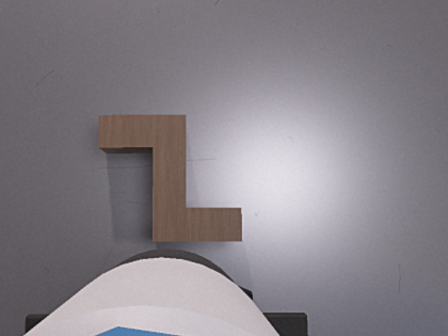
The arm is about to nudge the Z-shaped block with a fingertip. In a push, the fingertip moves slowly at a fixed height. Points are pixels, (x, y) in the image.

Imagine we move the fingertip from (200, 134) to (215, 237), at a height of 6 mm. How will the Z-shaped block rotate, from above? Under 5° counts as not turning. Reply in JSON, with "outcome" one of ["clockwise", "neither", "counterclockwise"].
{"outcome": "clockwise"}

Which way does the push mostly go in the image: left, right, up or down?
down
